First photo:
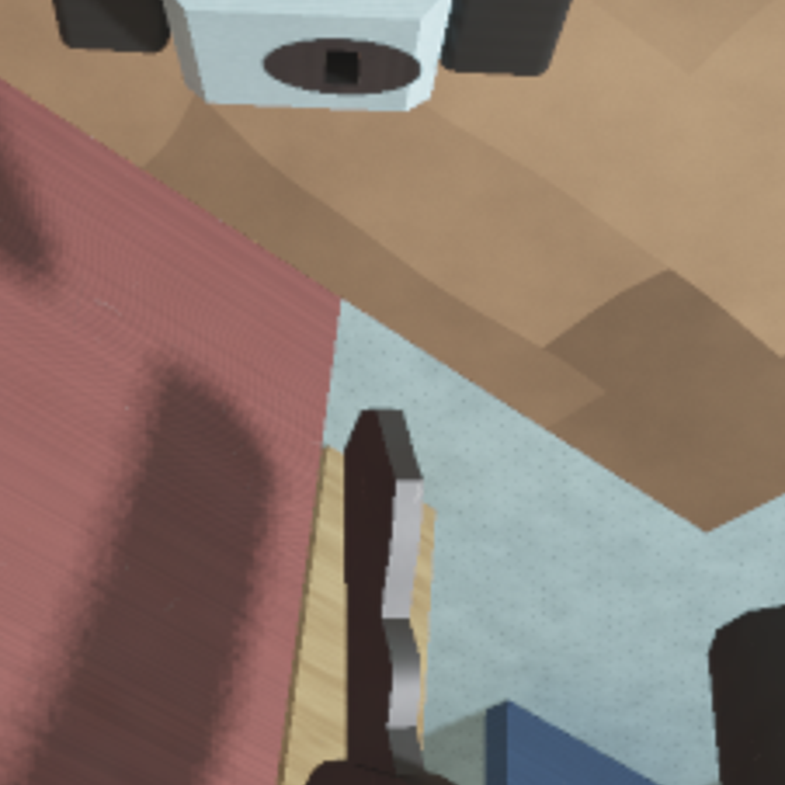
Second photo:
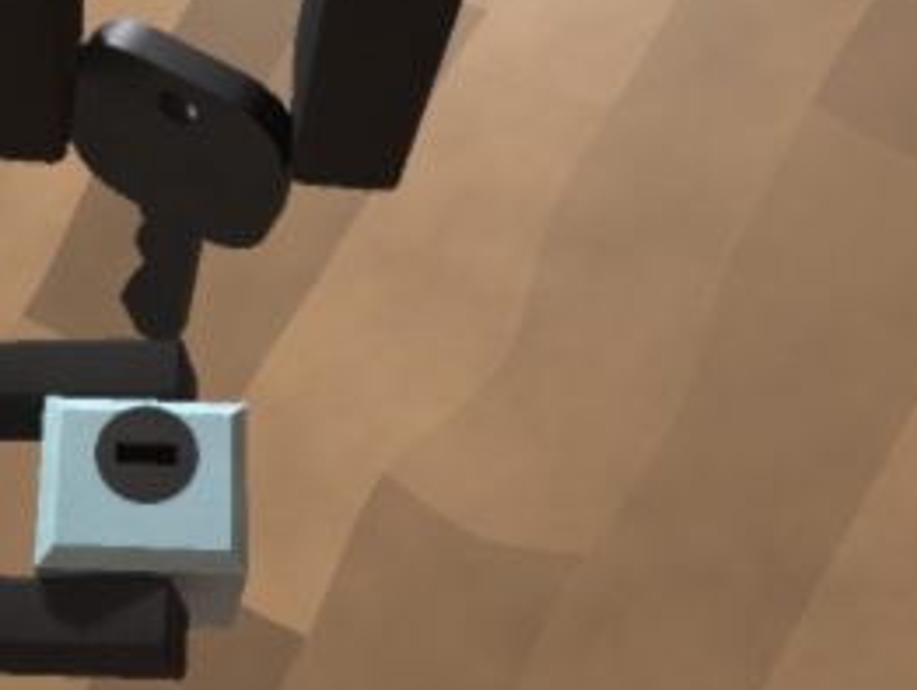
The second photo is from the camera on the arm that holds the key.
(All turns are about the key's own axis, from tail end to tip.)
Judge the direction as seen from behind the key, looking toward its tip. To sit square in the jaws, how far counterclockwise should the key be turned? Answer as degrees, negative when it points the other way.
26
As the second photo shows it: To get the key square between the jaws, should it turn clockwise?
No
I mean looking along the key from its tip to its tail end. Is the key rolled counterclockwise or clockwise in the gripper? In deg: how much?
26° counterclockwise
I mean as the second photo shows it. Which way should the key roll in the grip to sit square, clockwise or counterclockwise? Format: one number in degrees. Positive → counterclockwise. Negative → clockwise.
26
